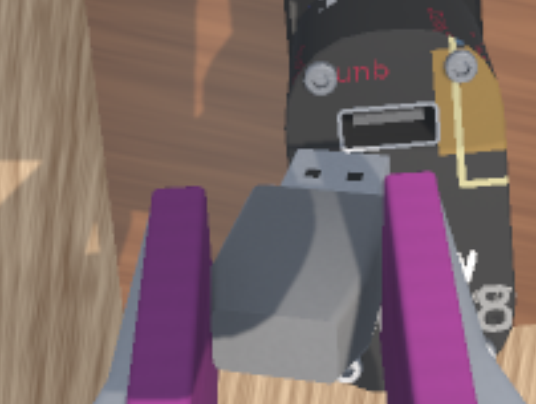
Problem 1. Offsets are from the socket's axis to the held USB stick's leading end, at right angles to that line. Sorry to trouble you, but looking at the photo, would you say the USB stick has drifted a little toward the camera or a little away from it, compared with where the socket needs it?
away
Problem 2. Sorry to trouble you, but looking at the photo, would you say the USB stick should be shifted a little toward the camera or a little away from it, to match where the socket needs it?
toward
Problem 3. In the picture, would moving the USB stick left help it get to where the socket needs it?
No
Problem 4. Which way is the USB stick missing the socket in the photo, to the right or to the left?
It's missing it to the left.
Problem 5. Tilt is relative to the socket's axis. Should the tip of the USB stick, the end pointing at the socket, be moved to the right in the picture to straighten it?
No
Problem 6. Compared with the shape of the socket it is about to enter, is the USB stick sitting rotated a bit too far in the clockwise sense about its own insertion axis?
Yes
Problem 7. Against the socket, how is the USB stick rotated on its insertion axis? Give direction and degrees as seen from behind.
Clockwise 3°
